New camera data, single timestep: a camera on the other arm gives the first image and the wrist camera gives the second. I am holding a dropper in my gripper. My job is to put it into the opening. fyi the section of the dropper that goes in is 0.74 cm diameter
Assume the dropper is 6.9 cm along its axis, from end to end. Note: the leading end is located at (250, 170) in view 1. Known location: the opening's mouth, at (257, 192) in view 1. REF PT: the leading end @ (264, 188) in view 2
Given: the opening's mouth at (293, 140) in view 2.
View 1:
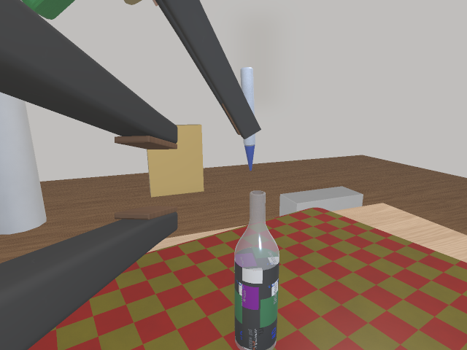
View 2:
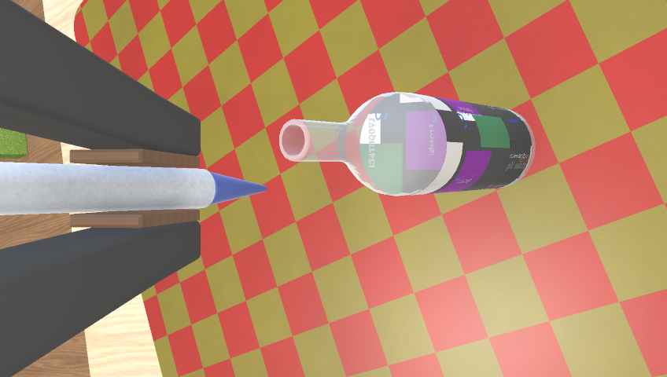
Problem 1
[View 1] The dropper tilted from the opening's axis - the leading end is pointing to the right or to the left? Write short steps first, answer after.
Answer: Leading end at (250, 170)
50 mm back along its center line: (247, 98)
If it were straight, that would be at (251, 98)
The difference has a component of 3.4 px to the left
At about 1.49 px/mm, that's 3.4 / 1.49 = 2.3 mm
Its tail end leans asin(2.3 / 50) = 3° that way, so its leading end points to the right
So: right

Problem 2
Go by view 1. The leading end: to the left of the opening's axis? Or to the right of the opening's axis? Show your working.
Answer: Leading end at (250, 170), opening at (257, 192)
Gap along the axis ≈ 13.1 mm
Pushed straight in, it lands at (250, 188)
Its miss has a component of 7.4 px to the left
Scale that way ≈ 1.41 px/mm
Offset = 7.4 / 1.41 = 5.2 mm
So: left

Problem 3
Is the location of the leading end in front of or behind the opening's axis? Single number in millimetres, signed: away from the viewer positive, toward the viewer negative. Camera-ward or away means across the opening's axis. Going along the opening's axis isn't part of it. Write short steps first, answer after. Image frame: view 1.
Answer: View 1: leading end at (250, 170), opening at (257, 192)
View 2: leading end at (264, 188), opening at (293, 140)
Let g be the gap along the axis, d the offset away from view 1's camera, and s the offset to the right in view 1
s ≈ -5.2 mm
In view 1 it looks 15.7 mm out along the axis: 0.95 g + 0.3 d = 15.7
In view 2 it looks 11.7 mm across the axis (down is positive): 0.99 d - 0.16 s = 11.7
Solving: g = 13.1 mm, d = 11.0 mm
So: 11.0

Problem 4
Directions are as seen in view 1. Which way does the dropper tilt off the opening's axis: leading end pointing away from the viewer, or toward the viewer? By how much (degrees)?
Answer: away, 3°
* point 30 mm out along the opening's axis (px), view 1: (258, 149)
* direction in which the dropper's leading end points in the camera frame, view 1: [0.05, 0.95, 0.29]
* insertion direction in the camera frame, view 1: [0.00, 0.97, 0.25]
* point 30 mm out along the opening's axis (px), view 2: (198, 136)
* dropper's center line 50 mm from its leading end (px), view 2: (64, 188)
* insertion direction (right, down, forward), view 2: [0.63, -0.03, 0.77]
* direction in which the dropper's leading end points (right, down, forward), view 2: [0.59, 0.00, 0.81]
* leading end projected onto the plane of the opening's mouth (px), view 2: (301, 186)

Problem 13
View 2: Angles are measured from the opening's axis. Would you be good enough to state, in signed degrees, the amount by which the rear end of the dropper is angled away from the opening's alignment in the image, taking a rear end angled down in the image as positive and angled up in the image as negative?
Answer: -2°

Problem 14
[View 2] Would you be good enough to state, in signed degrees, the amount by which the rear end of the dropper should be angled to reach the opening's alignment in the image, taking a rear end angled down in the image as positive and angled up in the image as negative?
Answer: +2°

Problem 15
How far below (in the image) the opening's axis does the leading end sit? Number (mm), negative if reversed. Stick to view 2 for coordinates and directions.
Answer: 11.9

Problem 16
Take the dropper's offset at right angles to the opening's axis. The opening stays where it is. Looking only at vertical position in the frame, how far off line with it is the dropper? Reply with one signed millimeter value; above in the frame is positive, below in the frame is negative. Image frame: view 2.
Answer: -11.9 mm

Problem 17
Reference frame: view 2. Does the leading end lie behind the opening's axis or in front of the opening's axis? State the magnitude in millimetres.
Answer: in front, 2.8 mm

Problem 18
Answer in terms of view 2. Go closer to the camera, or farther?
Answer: Farther.
